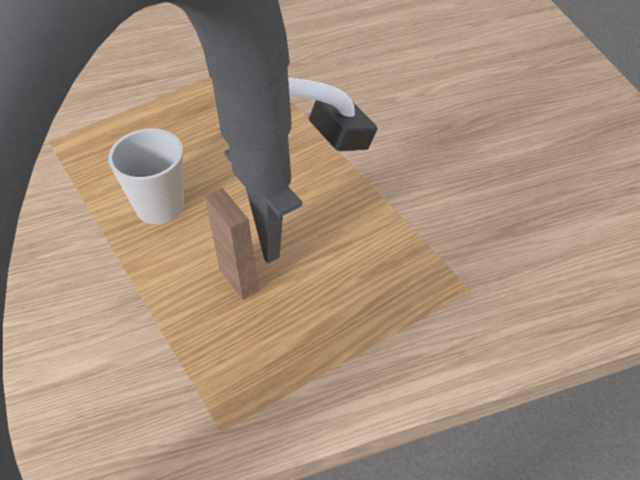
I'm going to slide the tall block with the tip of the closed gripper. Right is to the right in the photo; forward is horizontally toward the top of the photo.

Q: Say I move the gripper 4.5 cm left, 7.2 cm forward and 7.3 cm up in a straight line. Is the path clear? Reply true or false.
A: true
